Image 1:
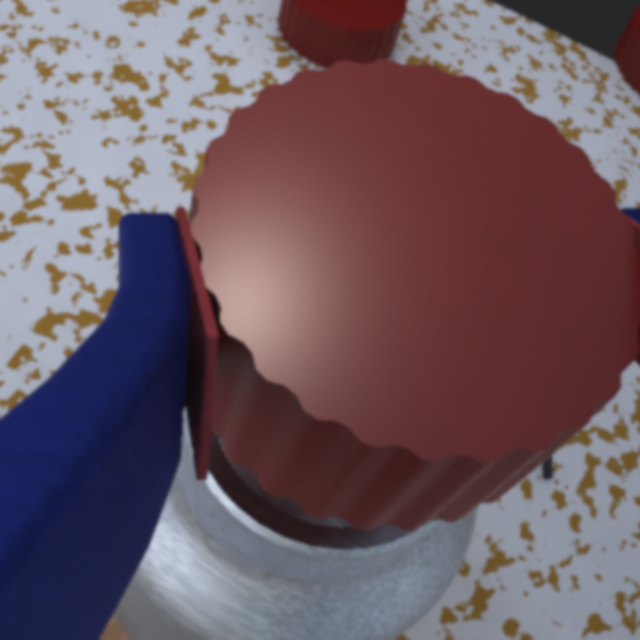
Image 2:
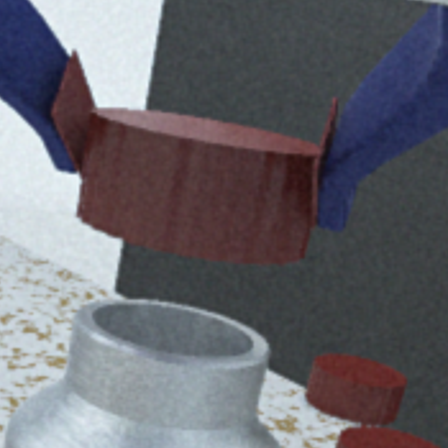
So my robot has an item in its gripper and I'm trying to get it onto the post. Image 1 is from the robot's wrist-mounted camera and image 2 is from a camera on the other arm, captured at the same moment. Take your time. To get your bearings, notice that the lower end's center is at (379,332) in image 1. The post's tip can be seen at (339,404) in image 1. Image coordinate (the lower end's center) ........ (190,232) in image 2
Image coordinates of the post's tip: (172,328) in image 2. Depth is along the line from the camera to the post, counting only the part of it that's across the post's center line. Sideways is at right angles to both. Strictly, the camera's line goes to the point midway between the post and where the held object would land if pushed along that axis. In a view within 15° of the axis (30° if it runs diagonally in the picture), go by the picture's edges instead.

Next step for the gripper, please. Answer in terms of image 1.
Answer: It's lined up and straight, so push it straight on.
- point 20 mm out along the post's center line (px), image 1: (372,348)
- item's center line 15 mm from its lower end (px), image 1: (410,274)
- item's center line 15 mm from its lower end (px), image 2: (201,171)
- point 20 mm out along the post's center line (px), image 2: (187,253)
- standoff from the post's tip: 25.2 mm
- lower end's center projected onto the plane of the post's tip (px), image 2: (171,328)
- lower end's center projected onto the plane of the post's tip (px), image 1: (337,405)
